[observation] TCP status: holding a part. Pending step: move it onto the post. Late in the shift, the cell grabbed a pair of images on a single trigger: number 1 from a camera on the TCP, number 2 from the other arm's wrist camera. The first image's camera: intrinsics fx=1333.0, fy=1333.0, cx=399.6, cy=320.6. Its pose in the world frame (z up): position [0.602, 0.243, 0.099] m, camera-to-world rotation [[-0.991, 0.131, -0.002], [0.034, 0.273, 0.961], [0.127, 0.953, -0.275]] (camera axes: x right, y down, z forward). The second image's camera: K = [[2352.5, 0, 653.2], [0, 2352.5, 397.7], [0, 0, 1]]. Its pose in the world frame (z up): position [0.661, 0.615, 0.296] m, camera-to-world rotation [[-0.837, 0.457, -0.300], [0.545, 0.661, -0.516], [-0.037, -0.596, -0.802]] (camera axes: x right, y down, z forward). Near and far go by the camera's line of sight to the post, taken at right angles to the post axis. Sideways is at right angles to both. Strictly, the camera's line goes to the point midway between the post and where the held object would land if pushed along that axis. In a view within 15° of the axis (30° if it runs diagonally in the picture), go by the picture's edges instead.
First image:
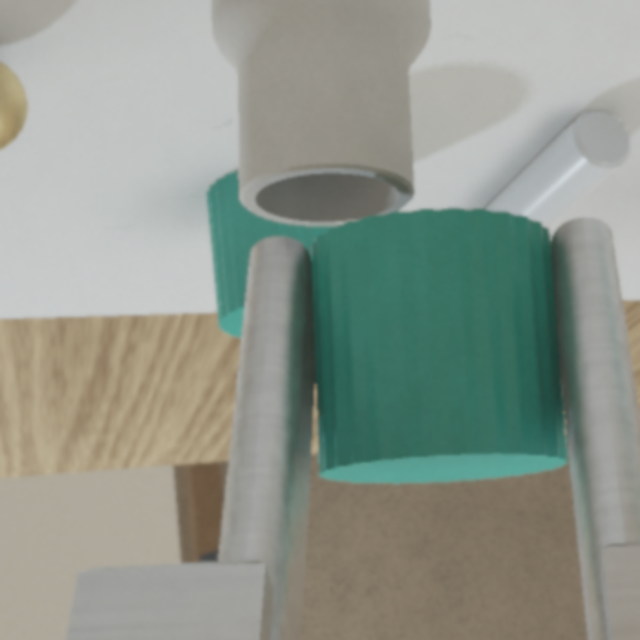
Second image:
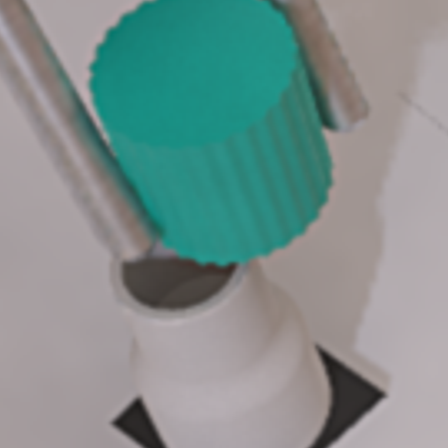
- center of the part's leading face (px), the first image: (430, 243)
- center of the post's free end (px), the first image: (327, 198)

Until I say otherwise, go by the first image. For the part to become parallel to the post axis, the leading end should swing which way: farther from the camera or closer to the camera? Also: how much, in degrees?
farther, 2.0 degrees
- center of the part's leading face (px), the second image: (236, 183)
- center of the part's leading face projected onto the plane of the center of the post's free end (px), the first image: (427, 188)
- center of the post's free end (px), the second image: (180, 261)
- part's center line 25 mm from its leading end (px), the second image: (194, 71)

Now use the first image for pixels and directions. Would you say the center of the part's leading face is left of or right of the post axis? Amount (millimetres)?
right, 12.0 mm
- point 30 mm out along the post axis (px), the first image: (335, 447)
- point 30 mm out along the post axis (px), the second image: (120, 128)

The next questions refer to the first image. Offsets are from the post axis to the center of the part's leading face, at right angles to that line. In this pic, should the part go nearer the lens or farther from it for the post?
Farther

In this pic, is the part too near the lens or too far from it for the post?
Too near
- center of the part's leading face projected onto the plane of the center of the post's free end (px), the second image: (247, 212)
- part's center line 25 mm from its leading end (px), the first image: (442, 457)

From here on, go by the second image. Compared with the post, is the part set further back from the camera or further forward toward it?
Further back

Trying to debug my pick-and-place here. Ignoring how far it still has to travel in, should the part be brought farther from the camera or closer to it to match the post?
Closer
